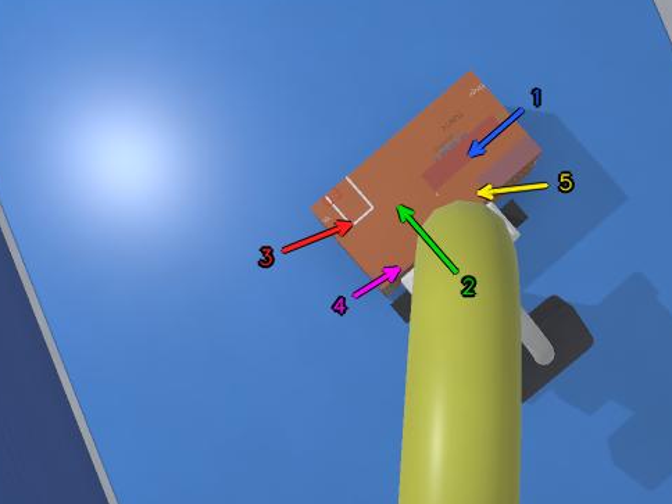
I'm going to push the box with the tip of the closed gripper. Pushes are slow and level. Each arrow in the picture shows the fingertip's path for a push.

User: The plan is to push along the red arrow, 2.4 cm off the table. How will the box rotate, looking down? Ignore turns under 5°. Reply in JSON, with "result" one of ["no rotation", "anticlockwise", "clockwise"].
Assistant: {"result": "no rotation"}
